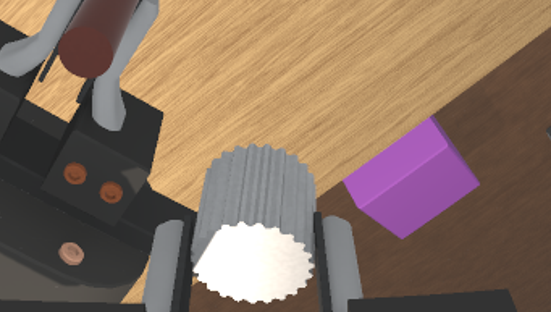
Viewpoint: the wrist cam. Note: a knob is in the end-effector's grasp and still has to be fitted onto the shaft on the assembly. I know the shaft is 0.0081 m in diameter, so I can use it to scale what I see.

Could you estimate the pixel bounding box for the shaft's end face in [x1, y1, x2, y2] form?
[58, 26, 113, 78]

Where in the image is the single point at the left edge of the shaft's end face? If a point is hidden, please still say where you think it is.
(58, 47)

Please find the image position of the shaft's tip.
(85, 53)

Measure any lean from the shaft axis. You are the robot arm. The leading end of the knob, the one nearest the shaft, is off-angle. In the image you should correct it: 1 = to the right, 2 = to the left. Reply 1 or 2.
2

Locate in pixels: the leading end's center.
(260, 186)

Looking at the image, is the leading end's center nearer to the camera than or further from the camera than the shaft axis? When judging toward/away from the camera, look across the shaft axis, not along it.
Further

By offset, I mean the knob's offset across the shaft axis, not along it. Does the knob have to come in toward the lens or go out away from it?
in

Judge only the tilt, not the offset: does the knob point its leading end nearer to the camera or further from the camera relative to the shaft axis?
Nearer

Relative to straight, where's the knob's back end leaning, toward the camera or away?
It's leaning away from the camera.

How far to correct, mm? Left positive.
29.0 mm

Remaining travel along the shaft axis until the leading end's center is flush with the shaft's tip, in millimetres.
2.3 mm

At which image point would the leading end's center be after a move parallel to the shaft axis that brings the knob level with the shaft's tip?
(260, 177)

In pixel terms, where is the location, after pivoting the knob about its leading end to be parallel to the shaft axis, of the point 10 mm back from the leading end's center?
(259, 229)

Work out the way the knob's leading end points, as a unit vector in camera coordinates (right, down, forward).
[0.03, -0.60, 0.80]

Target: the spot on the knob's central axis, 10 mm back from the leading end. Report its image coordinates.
(254, 234)
